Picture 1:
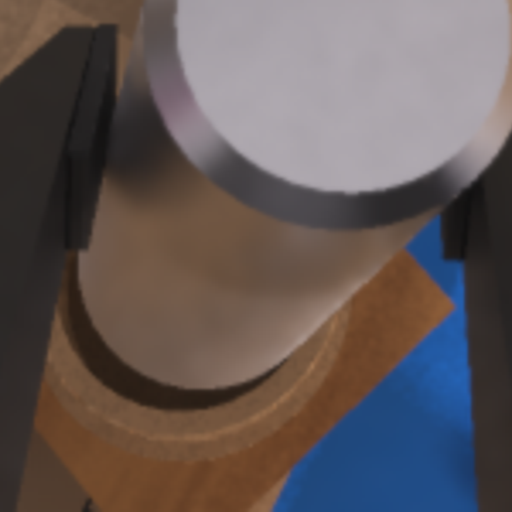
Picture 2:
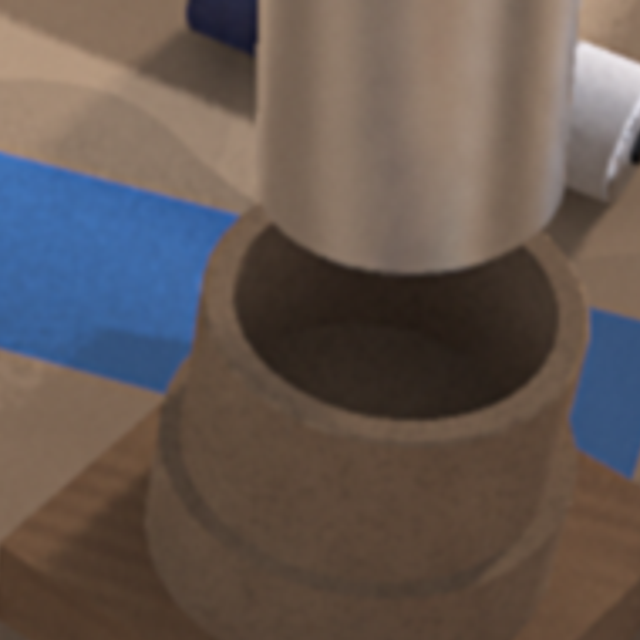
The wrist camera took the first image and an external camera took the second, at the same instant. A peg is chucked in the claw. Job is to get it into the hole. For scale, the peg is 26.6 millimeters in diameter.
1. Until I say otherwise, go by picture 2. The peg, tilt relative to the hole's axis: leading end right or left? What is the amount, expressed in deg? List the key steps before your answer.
Leading end at [407, 195]
10 mm back along its center line: [412, 103]
If it were straight, that would be at [424, 110]
The difference has a component of 13.1 px left
At about 11.76 px/mm, that's 13.1 / 11.76 = 1.1 mm
Its top leans asin(1.1 / 10) = 6° that way, so its leading end points right
So: Right, 6 deg

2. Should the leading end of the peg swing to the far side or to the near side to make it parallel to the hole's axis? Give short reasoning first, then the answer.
Leading end at [407, 195]
10 mm back along its center line: [412, 103]
If it were straight, that would be at [424, 110]
The difference has a component of 6.6 px to the far side
At about 7.83 px/mm, that's 6.6 / 7.83 = 0.8 mm
Its top leans asin(0.8 / 10) = 5° that way, so its leading end points to the near side
So: Far side

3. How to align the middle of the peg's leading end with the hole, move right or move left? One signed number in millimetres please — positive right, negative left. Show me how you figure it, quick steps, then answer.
Leading end at [407, 195], hole at [395, 303]
Gap along the axis ≈ 11.6 mm
Pushed straight in, it lands at [388, 288]
Its miss has a component of 9.0 px left
Scale that way ≈ 11.27 px/mm
Offset = 9.0 / 11.27 = 0.8 mm
So: 0.8

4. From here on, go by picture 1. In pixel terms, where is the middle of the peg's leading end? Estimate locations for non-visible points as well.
[206, 258]

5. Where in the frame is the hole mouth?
[189, 271]

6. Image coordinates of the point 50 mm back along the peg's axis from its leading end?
[274, 143]

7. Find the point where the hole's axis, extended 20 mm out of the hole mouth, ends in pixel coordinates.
[186, 251]

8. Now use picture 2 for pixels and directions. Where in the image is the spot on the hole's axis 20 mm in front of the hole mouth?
[428, 139]

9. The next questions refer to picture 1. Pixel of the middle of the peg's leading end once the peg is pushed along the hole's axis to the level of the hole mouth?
[207, 269]

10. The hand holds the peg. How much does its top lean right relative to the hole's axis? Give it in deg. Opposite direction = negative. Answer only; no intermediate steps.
7

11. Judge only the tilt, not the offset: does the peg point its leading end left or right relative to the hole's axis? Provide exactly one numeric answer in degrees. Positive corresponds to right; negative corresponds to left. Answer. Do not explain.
-7
